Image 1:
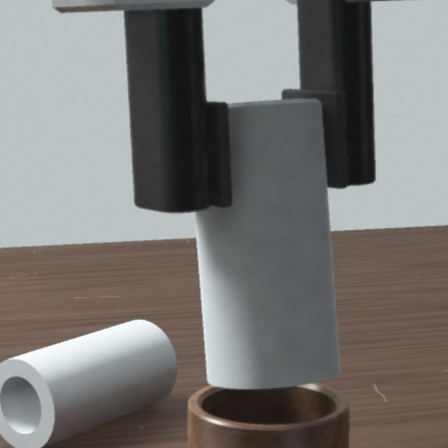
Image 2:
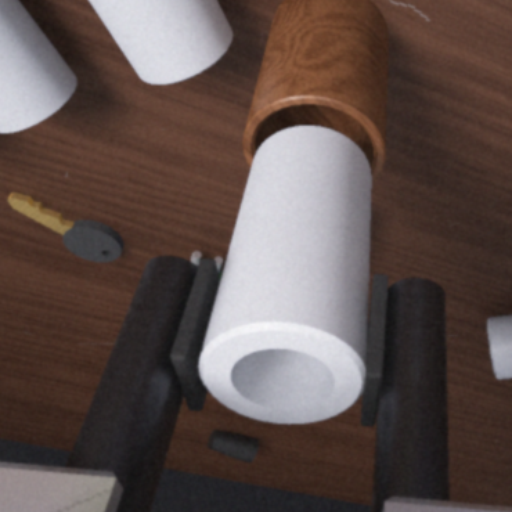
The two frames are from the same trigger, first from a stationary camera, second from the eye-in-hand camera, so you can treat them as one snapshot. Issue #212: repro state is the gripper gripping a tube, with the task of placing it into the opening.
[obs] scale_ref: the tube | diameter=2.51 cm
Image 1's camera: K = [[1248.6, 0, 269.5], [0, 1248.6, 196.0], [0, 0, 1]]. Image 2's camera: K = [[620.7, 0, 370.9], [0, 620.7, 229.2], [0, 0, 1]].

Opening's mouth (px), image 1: (268, 400)
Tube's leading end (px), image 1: (274, 375)
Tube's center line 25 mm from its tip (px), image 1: (264, 243)
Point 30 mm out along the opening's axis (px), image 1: (270, 245)
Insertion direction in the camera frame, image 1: [-0.01, 0.99, 0.16]
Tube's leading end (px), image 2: (311, 176)
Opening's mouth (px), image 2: (314, 154)
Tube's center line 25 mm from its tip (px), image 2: (300, 259)
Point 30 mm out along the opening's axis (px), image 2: (298, 266)
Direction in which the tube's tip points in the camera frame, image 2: [0.01, -0.66, 0.75]
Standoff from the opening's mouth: 5 mm
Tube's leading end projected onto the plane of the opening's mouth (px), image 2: (314, 159)
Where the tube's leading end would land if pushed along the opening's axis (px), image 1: (273, 402)

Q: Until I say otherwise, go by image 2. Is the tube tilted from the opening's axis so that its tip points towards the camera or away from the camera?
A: Away

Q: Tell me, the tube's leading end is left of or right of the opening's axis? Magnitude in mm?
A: 0 mm

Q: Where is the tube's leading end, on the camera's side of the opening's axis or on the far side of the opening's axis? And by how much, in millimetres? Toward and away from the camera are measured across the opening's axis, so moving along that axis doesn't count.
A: 1 mm to the far side

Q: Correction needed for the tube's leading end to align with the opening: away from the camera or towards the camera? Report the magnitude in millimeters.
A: 1 mm towards

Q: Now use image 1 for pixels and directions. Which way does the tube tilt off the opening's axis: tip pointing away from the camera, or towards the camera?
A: Towards

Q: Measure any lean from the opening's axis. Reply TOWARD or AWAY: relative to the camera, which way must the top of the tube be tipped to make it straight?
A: TOWARD
